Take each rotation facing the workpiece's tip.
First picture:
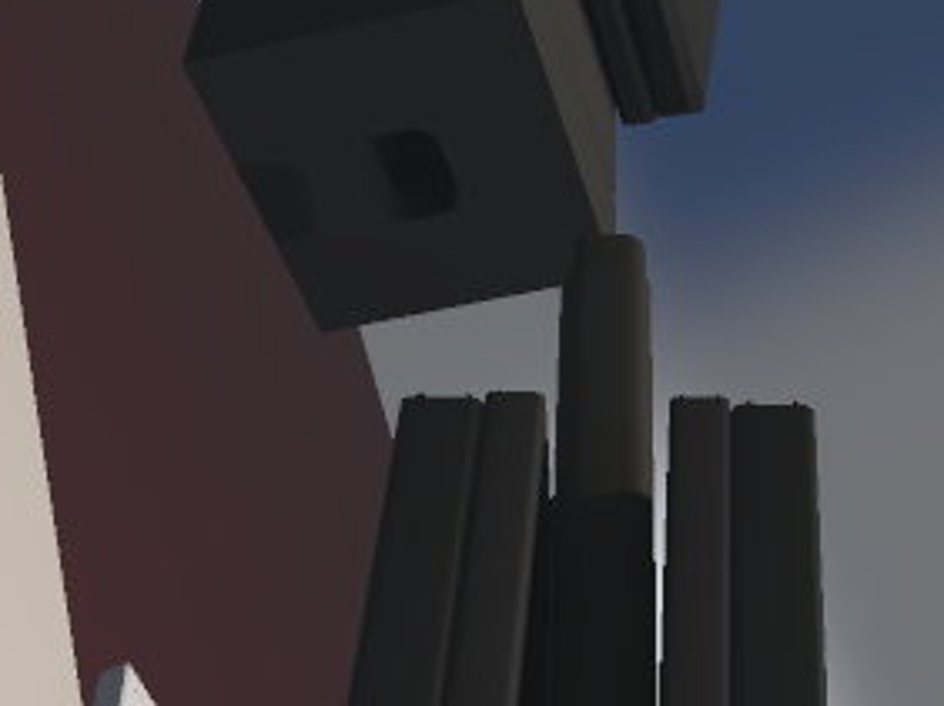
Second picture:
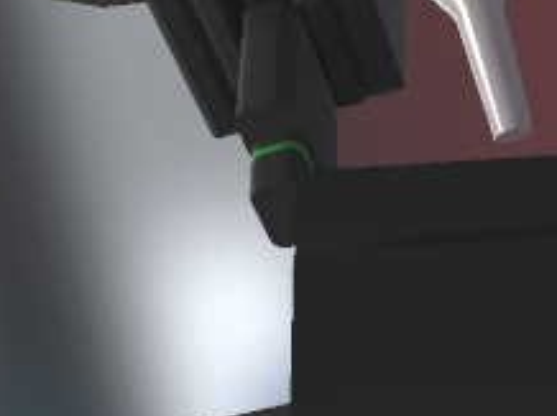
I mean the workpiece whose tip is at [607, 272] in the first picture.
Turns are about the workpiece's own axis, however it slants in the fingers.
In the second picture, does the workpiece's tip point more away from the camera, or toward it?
toward
